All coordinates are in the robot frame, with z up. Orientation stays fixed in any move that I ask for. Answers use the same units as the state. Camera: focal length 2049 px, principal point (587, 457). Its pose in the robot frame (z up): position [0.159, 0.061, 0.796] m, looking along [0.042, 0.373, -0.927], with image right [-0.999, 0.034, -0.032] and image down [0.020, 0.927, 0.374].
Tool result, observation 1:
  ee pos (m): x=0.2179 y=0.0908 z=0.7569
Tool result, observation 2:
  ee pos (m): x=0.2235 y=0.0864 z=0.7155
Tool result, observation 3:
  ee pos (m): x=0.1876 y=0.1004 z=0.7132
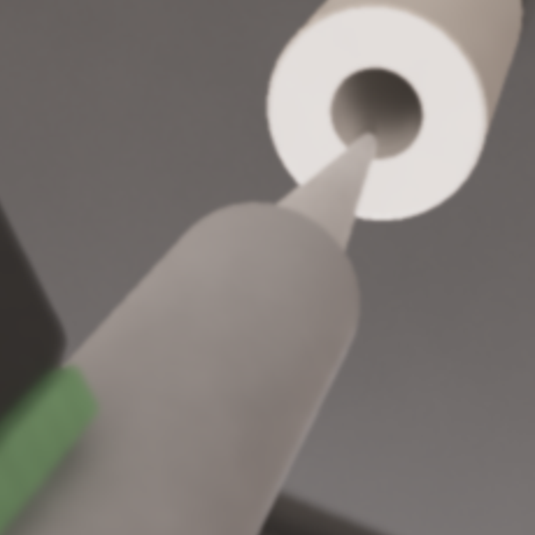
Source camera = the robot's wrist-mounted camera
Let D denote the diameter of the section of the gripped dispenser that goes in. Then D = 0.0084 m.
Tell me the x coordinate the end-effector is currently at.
0.1876

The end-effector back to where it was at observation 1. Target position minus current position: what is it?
x=0.0303 y=-0.0096 z=0.0437
